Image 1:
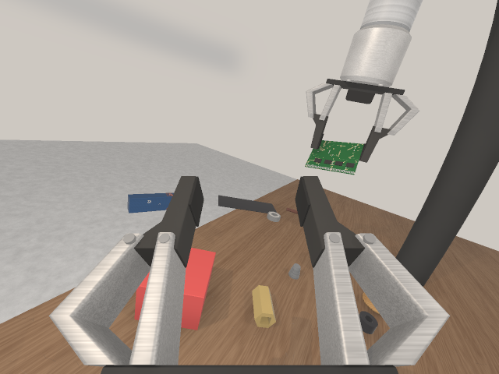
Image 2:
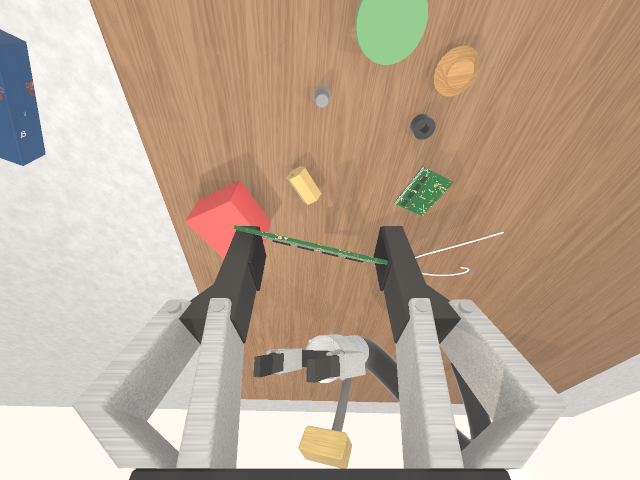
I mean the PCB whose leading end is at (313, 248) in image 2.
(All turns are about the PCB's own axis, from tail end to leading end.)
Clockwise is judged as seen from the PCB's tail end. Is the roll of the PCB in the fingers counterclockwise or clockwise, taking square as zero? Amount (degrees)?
13° clockwise
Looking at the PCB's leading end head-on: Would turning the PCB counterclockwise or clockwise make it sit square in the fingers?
clockwise
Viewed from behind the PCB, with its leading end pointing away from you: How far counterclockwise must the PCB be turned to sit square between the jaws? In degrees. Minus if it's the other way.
13
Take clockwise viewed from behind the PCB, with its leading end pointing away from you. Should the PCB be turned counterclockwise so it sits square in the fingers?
yes
